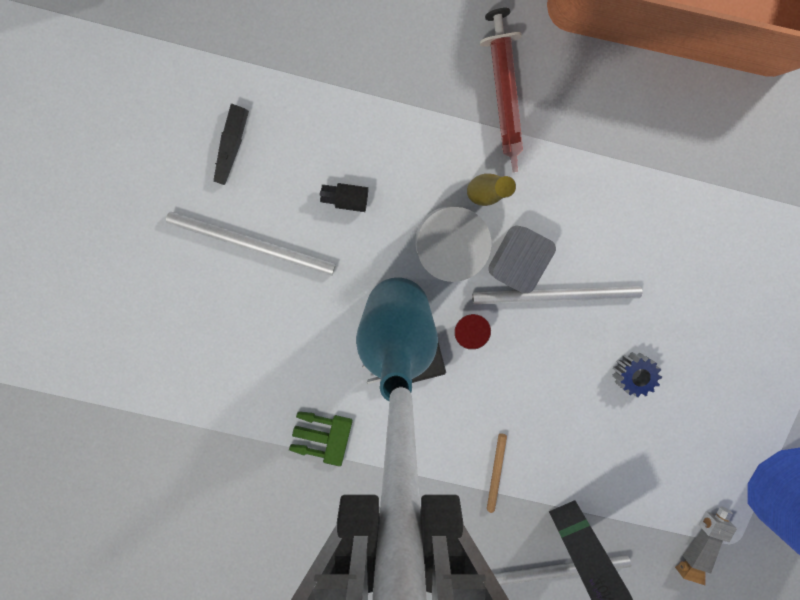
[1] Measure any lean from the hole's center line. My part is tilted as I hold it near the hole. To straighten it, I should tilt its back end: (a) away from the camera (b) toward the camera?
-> a
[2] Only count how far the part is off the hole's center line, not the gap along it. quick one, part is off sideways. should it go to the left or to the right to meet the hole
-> to the left
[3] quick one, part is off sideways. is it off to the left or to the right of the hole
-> to the right
